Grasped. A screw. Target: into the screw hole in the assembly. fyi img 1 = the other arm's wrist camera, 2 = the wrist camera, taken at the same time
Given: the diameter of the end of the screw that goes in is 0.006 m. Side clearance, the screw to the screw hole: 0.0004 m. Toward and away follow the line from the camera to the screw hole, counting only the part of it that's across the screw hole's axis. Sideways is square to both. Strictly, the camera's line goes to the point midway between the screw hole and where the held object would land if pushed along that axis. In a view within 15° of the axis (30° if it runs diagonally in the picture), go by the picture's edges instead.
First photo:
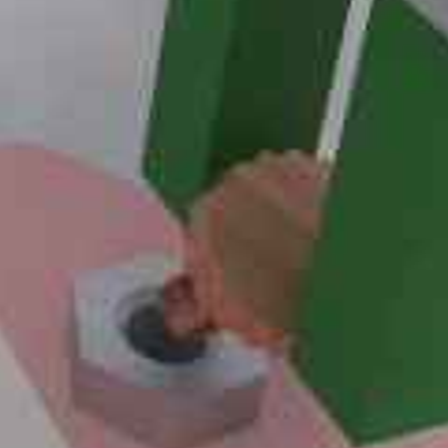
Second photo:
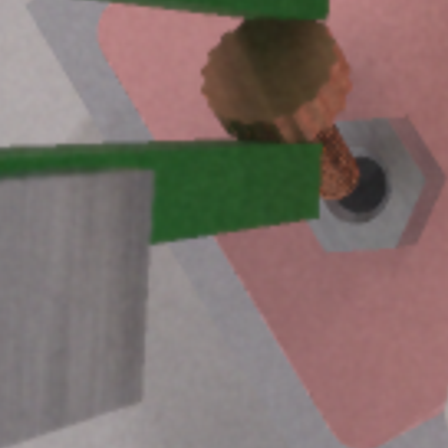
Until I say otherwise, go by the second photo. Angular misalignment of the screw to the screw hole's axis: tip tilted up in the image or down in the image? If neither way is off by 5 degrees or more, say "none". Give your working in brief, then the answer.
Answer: Tip at x=335, y=178
20 mm back along its center line: x=277, y=80
If it were straight, that would be at x=247, y=187
The difference has a component of 103.9 px up in the image
At about 9.7 px/mm, that's 103.9 / 9.7 = 10.7 mm
Its rear end leans asin(10.7 / 20) = 32° that way, so its tip points down in the image
So: down
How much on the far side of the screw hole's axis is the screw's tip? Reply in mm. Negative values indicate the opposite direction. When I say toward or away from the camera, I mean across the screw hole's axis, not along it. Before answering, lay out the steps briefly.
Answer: The second photo: tip at x=335, y=178, screw hole at x=355, y=185
The first photo: tip at x=190, y=305, screw hole at x=167, y=324
Let g be the gap along the axis, d the offset away from the second photo's camera, and s the offset downward in the second photo
s ≈ -1.0 mm
In the second photo it looks 2.2 mm out along the axis: 0.43 g + 0.9 d + 0.01 s = 2.2
In the first photo it looks 2.0 mm out along the axis: 0.71 g + 0.51 d + 0.48 s = 2.0
Solving: g = 2.6 mm, d = 1.2 mm
So: 1.2
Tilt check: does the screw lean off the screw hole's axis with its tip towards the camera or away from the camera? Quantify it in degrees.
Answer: away, 9 degrees
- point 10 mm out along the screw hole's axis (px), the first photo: x=183, y=238
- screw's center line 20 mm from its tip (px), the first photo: x=287, y=253
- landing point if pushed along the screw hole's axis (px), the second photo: x=346, y=177
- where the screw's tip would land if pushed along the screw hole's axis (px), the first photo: x=185, y=328
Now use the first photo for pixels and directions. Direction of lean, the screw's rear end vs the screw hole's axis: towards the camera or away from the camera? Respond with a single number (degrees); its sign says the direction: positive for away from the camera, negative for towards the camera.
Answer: -29
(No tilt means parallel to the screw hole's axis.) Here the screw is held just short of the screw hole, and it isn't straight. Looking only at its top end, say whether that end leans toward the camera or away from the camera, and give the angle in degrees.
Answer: Toward the camera, 29°
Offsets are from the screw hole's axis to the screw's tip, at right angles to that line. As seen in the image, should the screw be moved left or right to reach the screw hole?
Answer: Left
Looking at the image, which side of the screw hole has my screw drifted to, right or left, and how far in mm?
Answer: Right, 1.5 mm
